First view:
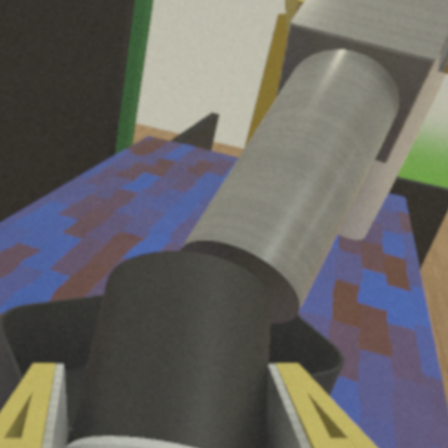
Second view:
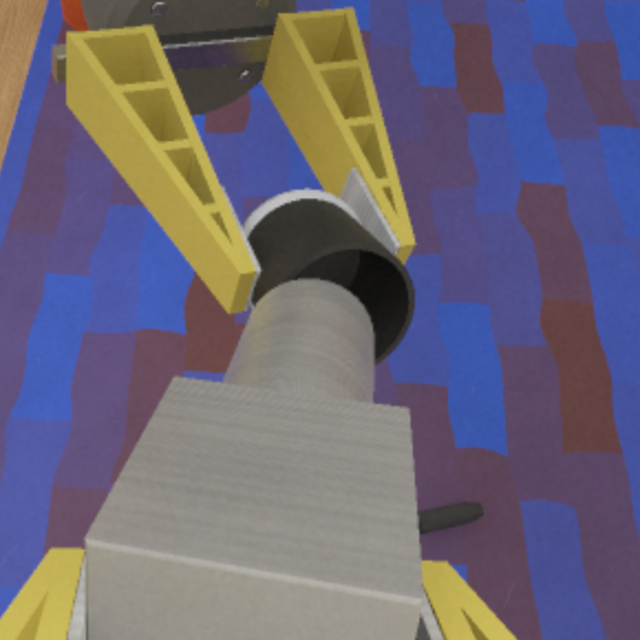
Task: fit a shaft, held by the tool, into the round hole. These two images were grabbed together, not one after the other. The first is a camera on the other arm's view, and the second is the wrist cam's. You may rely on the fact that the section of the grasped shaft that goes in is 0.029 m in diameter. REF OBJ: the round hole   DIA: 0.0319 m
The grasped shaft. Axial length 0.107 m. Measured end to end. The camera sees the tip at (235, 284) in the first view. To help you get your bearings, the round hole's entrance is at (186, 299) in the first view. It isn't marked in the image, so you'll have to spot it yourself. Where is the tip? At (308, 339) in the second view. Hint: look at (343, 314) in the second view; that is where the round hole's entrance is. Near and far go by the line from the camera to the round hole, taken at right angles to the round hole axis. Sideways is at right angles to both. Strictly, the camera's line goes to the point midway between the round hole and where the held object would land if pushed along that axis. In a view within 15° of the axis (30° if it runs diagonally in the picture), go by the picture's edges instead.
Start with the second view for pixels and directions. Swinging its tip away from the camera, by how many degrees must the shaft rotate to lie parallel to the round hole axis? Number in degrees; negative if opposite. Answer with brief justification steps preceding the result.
Tip at (308, 339)
50 mm back along its center line: (286, 445)
If it were straight, that would be at (389, 464)
The difference has a component of 60.3 px towards the camera
At about 4.57 px/mm, that's 60.3 / 4.57 = 13.2 mm
Its back end leans asin(13.2 / 50) = 15° that way, so its tip points away from the camera
Final answer: -15
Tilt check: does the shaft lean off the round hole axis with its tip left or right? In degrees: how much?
14° right
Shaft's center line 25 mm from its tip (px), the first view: (281, 203)
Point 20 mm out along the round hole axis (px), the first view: (196, 225)
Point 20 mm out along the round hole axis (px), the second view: (373, 351)
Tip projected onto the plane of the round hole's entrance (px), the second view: (300, 326)
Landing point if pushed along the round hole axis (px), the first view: (233, 311)
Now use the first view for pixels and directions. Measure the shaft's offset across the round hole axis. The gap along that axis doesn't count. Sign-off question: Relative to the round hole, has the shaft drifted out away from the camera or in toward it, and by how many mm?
Out away from the camera, 3.0 mm
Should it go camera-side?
Yes.
